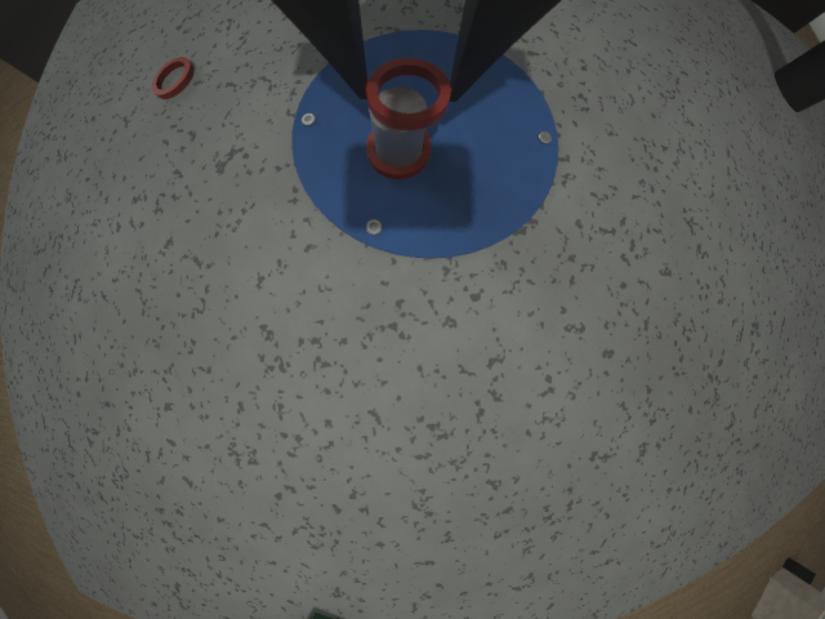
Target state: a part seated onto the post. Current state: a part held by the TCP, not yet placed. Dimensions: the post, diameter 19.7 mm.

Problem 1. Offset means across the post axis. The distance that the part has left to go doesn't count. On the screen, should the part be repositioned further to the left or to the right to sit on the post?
It should be repositioned further to the left.

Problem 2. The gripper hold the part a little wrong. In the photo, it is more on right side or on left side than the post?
Right side

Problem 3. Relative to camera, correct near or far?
Near

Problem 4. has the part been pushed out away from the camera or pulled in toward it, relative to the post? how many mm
pushed out away from the camera, 2.3 mm
